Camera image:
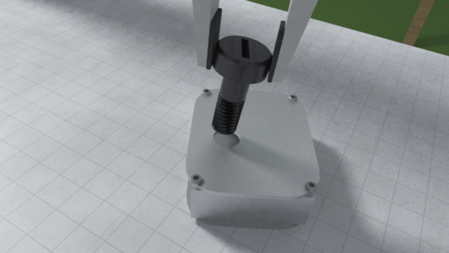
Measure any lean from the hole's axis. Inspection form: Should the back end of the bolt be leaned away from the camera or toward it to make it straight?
The back end should be leaned 1.5° toward the camera.
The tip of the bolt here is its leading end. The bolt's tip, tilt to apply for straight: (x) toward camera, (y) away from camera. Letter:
y
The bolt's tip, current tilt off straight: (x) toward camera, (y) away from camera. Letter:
x
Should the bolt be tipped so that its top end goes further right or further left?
left
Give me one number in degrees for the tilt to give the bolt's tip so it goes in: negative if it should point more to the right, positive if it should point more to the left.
-8.2°
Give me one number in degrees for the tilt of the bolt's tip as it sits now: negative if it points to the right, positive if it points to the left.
+8.2°
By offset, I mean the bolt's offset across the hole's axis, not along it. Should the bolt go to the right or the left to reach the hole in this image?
The right
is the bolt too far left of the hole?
yes
